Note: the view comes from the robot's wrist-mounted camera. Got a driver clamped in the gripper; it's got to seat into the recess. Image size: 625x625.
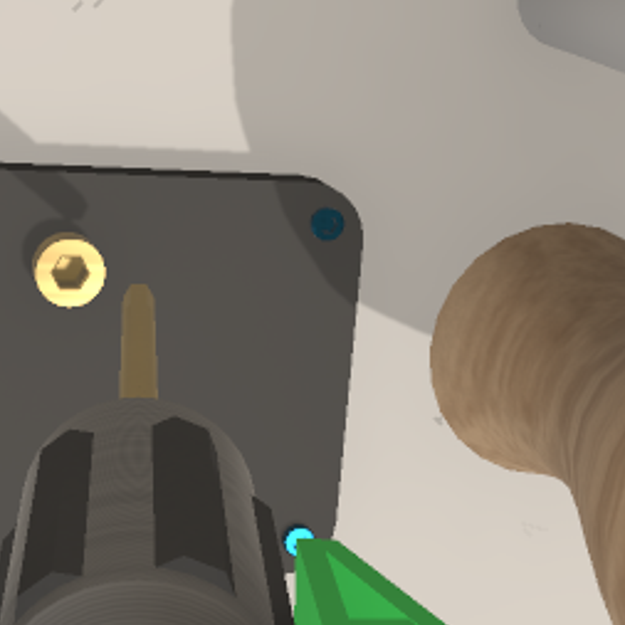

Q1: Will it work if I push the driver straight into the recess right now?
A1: No. Swing the driver's rear end 9 deg to the right, pivoting on its tip. Twist it 4 deg clockwise, as seen from its rear end. Shift the driver 6.8 mm to the left. Then push it straight in.
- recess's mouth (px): (70, 273)
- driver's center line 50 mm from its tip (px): (138, 427)
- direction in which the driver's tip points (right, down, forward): [0.00, -0.26, 0.97]
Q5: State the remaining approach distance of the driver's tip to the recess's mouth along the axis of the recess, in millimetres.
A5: Can't tell exactly when looking along the axis: roughly 3 to 26 mm. A look from the side would settle it.
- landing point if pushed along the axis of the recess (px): (121, 273)
